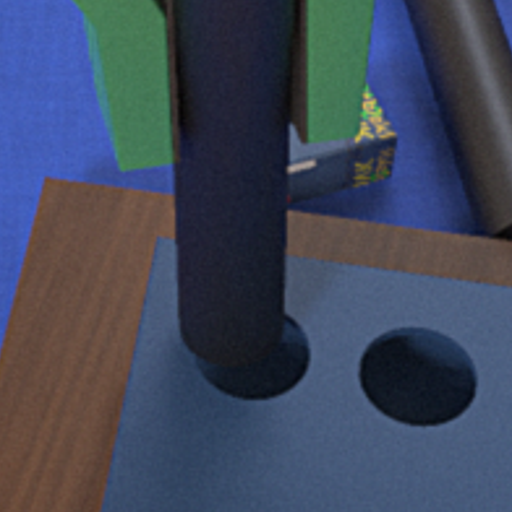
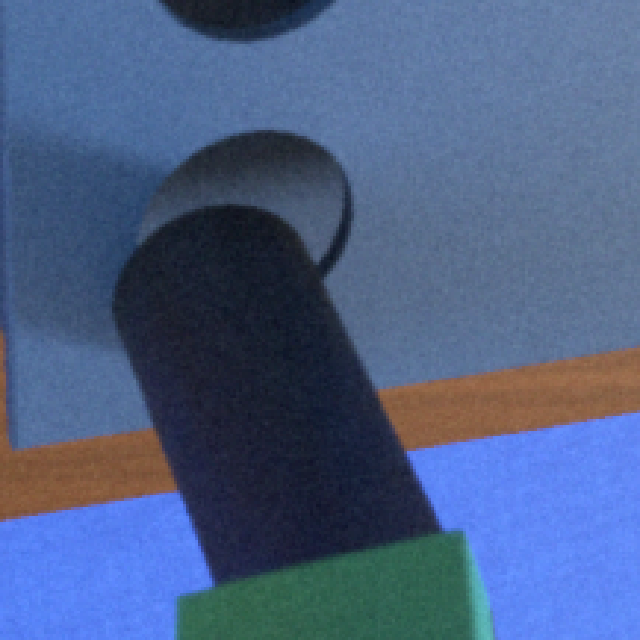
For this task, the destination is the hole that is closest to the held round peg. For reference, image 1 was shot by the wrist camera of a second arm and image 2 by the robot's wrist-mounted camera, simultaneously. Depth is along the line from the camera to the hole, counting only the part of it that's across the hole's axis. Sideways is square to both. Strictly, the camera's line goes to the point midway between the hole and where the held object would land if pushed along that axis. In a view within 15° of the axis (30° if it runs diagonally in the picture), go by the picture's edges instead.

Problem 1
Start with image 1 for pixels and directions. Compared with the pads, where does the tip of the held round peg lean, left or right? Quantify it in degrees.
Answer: 2° right
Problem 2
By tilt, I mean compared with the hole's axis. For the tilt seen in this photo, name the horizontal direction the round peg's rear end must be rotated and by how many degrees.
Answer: Right, 3°
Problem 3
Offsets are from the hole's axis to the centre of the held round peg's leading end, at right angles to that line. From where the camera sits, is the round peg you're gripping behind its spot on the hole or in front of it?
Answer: Behind
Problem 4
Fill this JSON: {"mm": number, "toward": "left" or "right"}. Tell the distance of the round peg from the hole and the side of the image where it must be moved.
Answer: {"mm": 3.6, "toward": "right"}
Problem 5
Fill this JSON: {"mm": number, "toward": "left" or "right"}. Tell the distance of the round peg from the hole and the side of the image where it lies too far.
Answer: {"mm": 3.6, "toward": "left"}
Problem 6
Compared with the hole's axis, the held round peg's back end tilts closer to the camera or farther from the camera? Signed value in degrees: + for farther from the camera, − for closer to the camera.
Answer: 2
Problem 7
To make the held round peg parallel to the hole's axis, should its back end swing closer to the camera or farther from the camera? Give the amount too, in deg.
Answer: 2° closer
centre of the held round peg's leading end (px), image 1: (231,323)
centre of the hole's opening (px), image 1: (252,350)
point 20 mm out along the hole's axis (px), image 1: (259,276)
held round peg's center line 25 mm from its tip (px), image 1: (231,222)
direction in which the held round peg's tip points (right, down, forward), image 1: [0.08, 0.67, 0.74]
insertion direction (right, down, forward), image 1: [0.04, 0.64, 0.77]
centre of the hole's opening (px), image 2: (245,232)
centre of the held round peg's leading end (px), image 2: (212,291)
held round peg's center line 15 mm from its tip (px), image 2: (263,410)
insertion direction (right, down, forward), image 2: [-0.26, -0.69, 0.68]
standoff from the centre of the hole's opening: 1.8 mm
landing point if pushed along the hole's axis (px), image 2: (205,279)
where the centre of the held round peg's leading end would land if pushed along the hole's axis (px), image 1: (230,330)
